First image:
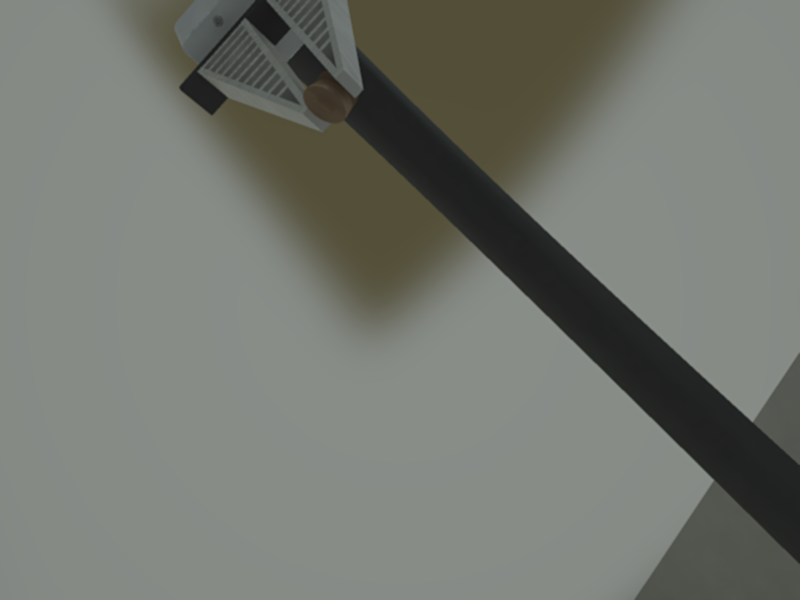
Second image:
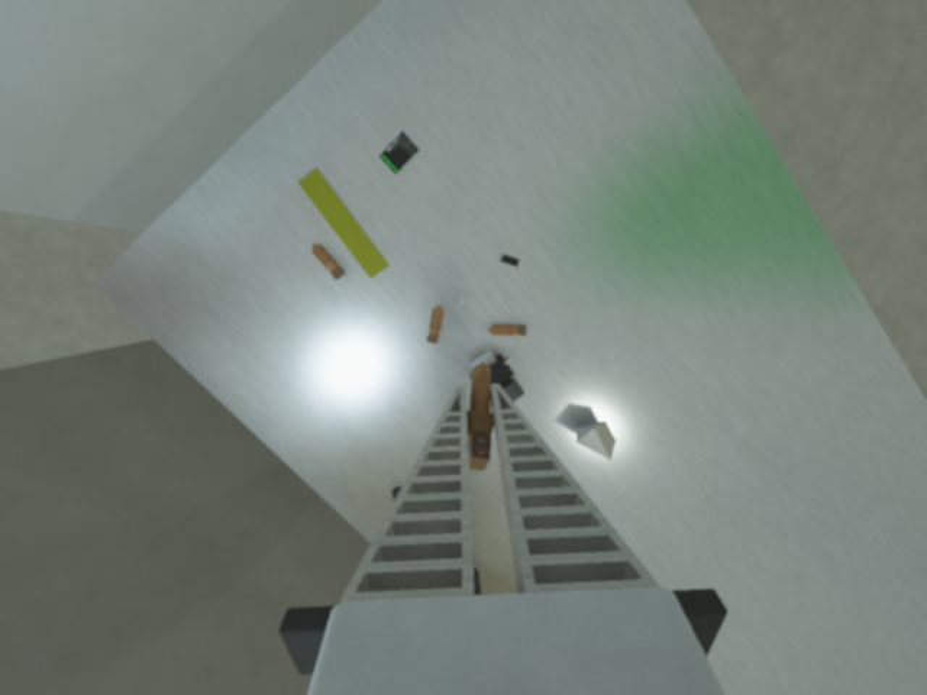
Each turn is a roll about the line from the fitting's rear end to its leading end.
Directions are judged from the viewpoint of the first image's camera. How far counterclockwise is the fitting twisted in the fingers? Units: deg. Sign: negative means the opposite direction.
10
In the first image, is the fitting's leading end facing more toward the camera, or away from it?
toward
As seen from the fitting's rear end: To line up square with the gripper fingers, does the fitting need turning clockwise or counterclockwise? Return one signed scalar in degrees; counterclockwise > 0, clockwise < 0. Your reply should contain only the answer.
10
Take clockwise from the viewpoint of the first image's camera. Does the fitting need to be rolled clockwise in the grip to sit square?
yes
